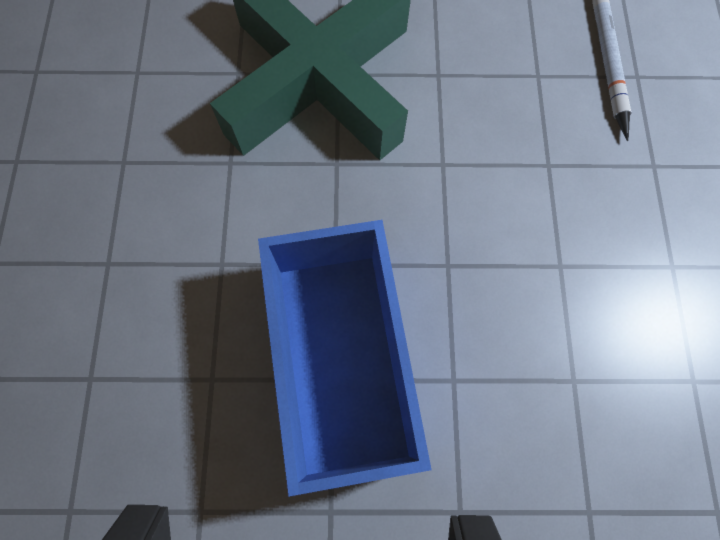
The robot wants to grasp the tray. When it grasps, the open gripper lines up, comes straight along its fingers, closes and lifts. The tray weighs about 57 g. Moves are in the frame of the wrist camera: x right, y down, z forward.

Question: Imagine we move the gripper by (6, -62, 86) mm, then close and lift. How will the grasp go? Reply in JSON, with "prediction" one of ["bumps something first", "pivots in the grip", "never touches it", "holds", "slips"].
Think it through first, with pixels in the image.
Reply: Open fingertips: (263, 270) and (427, 276)
Their height above the table: 50 mm
Way in: clear.
Between the pads: nothing. They close 5 mm short of it.
Answer: {"prediction": "never touches it"}

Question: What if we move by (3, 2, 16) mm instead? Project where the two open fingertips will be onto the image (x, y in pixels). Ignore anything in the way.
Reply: (205, 506) and (449, 514)

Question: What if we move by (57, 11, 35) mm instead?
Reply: (397, 508) and (613, 515)

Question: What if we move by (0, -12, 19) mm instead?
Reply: (196, 450) and (435, 457)

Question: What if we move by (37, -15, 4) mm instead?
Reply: (328, 462) and (597, 471)
